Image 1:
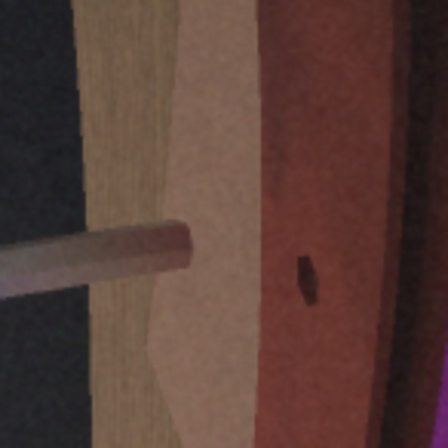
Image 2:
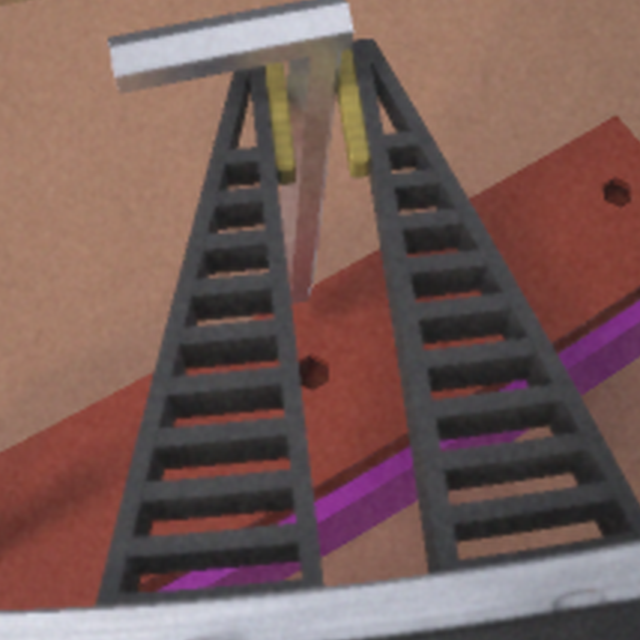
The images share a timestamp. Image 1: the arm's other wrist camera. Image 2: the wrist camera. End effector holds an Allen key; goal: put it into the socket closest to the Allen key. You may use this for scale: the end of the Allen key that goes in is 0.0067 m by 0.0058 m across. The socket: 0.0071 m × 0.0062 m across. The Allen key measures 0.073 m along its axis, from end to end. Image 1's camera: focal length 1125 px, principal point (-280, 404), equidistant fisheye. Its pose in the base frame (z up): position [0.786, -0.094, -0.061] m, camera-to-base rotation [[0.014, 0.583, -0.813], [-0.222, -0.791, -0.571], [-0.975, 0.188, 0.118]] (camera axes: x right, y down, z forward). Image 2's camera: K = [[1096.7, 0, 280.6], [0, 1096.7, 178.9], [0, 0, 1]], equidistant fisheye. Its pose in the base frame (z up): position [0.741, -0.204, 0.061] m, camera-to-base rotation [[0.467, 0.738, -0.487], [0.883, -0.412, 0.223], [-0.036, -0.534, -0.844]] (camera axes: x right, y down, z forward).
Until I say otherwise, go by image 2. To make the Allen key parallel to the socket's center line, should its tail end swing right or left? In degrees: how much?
Left, 3.7 degrees
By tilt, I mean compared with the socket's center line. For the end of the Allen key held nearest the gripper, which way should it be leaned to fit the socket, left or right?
left
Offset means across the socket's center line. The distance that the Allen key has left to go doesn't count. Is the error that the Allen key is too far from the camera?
Yes
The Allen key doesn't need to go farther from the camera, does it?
No, it doesn't.
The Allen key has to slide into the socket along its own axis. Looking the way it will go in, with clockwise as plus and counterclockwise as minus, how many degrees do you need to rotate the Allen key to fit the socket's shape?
-15.5°
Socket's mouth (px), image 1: (307, 280)
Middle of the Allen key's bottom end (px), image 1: (185, 242)
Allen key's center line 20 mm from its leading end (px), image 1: (40, 265)
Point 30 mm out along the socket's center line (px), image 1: (86, 323)
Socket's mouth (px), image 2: (311, 372)
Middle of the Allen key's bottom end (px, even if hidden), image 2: (294, 289)
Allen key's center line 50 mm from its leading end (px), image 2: (309, 121)
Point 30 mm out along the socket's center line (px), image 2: (309, 298)
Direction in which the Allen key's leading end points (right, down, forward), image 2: [-0.03, 0.53, 0.85]
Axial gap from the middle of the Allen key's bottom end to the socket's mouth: 13 mm
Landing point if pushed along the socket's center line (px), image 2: (296, 321)
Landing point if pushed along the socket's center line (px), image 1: (275, 226)
